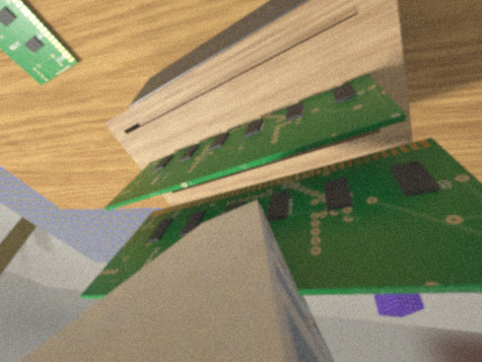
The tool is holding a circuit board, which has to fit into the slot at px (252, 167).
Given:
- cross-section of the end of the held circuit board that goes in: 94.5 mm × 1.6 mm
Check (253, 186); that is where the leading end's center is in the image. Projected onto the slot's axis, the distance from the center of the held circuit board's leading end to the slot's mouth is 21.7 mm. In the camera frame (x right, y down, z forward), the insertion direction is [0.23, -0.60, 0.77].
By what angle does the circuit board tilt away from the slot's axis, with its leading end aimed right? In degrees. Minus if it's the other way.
2
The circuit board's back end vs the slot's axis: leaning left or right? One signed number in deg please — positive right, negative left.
-2
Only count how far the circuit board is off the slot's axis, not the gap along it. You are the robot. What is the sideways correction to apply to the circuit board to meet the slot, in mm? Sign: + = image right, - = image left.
-2.3 mm
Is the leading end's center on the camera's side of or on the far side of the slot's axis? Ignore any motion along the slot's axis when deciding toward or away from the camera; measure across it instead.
Camera's side
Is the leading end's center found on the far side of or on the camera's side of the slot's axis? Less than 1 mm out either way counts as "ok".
Camera's side
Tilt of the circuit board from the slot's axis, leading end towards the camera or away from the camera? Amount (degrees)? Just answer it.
Away, 3°
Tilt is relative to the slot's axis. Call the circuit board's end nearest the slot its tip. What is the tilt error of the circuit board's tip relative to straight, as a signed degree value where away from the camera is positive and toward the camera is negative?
+3°
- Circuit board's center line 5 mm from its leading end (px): (249, 195)
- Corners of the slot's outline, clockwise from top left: (173, 189), (372, 129), (373, 134), (175, 192)
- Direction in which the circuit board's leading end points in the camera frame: [0.26, -0.55, 0.79]
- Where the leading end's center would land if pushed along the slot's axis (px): (262, 153)
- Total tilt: 3°
